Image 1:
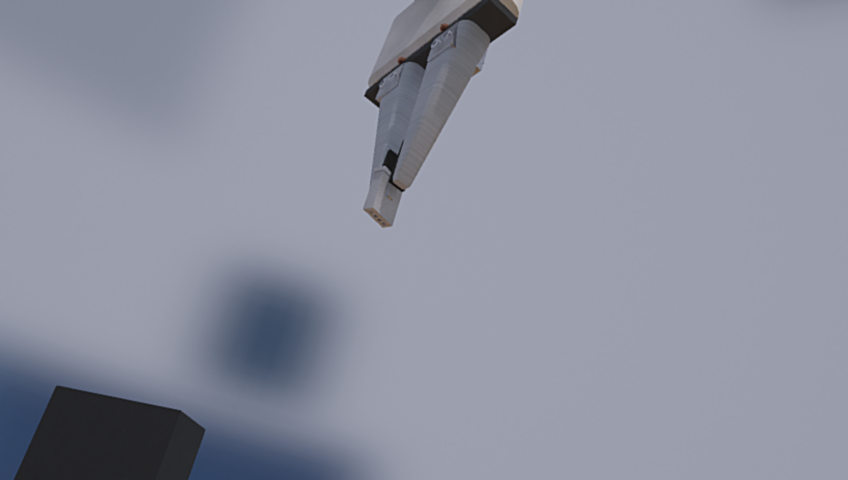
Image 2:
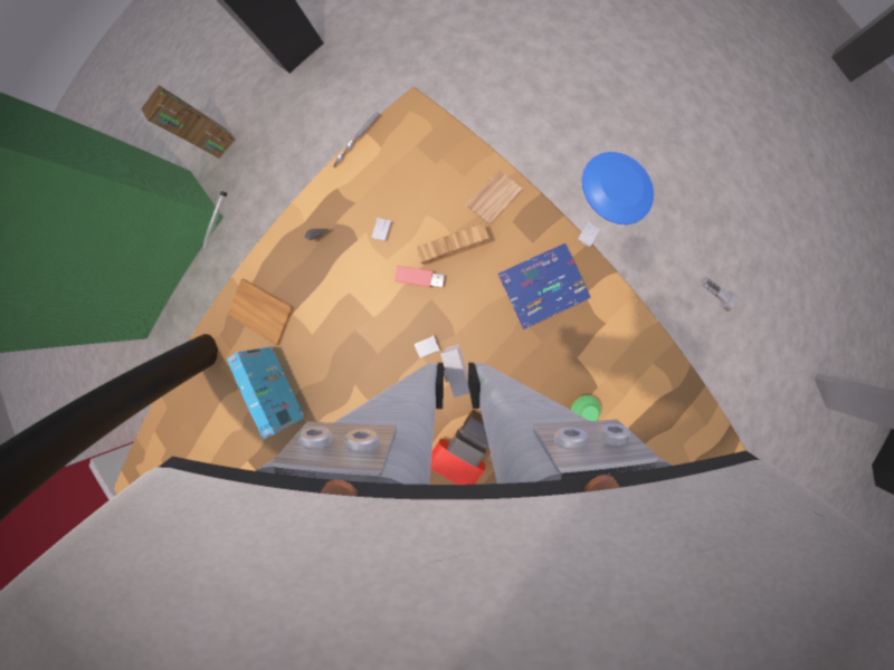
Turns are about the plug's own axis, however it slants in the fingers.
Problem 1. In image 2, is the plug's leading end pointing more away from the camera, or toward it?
Away
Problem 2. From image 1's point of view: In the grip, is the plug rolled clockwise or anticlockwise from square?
Clockwise
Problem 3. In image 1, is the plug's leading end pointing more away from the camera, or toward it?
Toward
